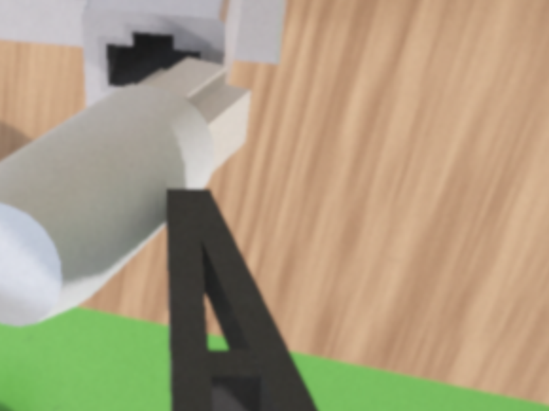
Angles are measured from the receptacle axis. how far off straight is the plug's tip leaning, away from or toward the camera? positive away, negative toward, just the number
+19.0°

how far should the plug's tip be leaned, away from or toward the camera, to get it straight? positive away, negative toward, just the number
-19.0°

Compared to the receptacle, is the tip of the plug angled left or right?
Right.

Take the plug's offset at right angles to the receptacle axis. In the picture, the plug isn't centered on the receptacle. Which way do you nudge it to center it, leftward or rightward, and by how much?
Leftward, 6.9 mm

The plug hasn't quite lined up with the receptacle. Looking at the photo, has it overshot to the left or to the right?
It has overshot to the right.
